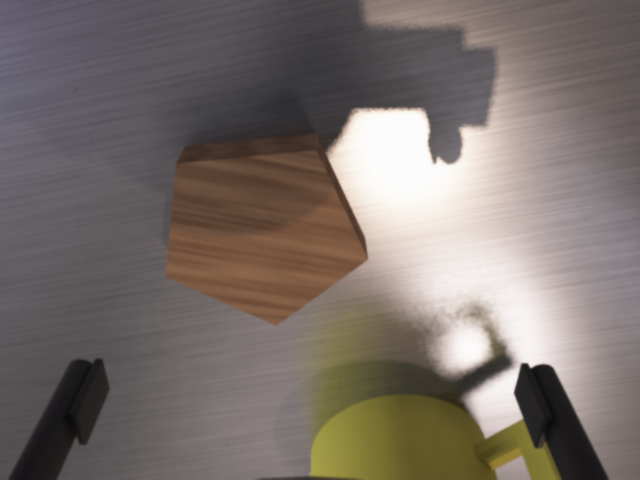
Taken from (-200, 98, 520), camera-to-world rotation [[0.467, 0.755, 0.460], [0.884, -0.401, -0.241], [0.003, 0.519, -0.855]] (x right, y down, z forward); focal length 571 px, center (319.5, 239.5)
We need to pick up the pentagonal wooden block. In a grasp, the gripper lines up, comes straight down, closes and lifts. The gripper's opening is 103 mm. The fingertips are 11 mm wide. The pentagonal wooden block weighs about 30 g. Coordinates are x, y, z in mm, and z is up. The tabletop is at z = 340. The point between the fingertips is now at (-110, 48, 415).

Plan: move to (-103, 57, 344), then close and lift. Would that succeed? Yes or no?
No

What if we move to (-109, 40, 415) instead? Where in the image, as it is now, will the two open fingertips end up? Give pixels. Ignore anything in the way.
(83, 384) and (487, 388)

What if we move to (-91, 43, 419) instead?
(135, 435) and (527, 438)
